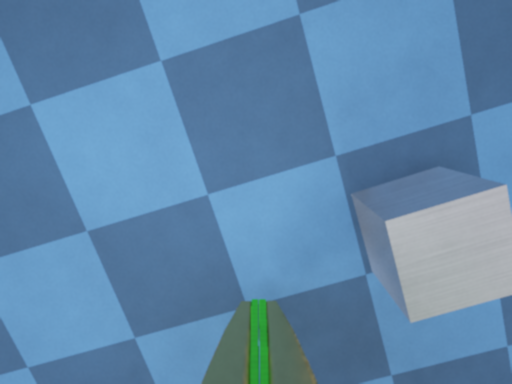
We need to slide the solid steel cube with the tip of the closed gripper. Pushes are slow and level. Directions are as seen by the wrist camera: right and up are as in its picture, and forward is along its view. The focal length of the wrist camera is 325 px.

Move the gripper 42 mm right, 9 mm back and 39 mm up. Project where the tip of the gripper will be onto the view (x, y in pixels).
(403, 188)

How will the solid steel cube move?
It slides, and turns clockwise by about 25° (seen from above).

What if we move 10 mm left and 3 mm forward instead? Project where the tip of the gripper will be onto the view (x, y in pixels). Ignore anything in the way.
(228, 308)

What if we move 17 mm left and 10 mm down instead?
(204, 343)

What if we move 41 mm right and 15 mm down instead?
(388, 359)
